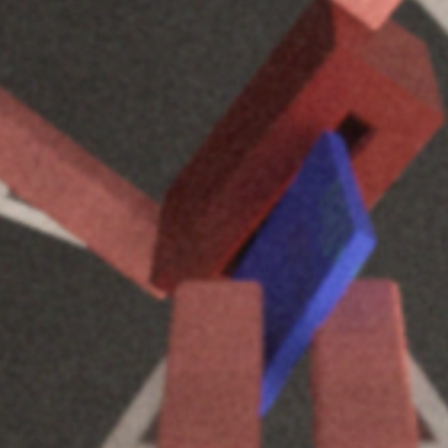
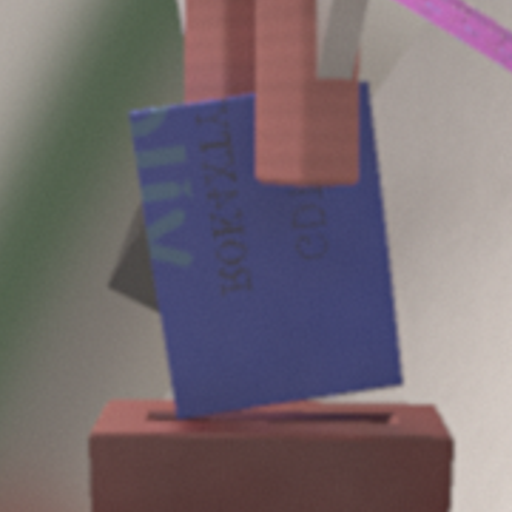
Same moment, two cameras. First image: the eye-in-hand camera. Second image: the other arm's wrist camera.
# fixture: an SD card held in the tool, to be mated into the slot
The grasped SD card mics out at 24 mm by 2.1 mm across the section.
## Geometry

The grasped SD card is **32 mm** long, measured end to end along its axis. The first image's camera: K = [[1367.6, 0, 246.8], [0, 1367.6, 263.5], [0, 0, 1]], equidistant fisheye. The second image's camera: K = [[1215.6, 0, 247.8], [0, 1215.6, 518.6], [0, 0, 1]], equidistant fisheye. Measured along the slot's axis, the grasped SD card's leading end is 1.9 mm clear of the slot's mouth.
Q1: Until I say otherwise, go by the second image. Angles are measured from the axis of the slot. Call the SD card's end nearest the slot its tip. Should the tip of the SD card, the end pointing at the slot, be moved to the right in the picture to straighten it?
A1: No

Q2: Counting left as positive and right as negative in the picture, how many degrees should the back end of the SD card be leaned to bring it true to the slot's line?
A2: -8°

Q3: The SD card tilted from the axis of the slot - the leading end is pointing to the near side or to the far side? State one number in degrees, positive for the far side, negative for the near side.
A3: 2

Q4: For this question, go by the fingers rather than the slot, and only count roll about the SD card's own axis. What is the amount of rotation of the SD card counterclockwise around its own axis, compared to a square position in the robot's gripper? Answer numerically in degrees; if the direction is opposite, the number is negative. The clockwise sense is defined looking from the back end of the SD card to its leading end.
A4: -31

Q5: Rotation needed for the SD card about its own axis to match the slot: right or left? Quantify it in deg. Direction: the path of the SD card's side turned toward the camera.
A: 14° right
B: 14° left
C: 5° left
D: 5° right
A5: C

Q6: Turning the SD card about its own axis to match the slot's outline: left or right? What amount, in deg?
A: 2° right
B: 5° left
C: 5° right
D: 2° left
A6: B

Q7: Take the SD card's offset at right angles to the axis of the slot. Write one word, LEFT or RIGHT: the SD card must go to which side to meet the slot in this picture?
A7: LEFT

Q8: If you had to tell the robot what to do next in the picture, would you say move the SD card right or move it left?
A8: I'd say move it left.

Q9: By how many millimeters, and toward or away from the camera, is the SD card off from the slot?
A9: 1 mm toward the camera.

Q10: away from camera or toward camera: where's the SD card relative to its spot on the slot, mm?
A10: toward camera, 1 mm
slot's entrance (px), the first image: [292, 205]
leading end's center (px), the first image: [278, 221]
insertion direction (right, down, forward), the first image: [0.02, -0.50, 0.87]
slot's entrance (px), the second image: [272, 416]
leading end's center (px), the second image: [290, 400]
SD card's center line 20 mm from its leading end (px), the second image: [264, 211]
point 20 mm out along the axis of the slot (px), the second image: [274, 227]
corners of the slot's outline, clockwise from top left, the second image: [155, 411], [389, 414], [391, 421], [152, 418]
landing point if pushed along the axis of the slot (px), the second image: [290, 418]
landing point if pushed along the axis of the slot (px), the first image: [278, 214]

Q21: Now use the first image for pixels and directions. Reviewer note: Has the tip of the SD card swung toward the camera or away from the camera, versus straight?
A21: The tip has swung 8° away from the camera.

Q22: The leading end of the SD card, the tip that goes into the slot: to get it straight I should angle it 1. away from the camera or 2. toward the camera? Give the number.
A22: 2

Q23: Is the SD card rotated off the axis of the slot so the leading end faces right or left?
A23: left

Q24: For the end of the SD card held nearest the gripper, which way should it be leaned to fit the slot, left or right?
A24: left

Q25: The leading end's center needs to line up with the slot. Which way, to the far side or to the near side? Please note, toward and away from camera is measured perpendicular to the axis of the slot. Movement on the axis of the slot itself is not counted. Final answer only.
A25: near side

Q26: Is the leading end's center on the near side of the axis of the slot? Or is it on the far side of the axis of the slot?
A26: far side
